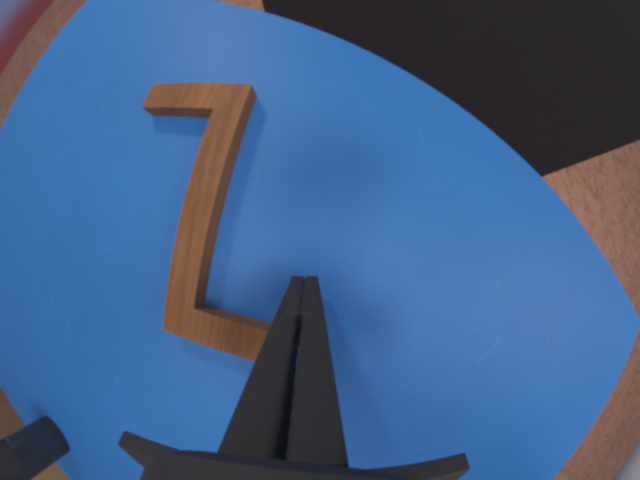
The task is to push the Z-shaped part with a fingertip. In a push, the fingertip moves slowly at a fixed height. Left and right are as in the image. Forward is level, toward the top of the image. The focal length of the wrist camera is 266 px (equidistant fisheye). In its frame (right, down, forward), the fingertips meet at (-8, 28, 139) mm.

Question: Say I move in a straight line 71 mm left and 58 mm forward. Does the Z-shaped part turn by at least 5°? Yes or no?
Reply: No
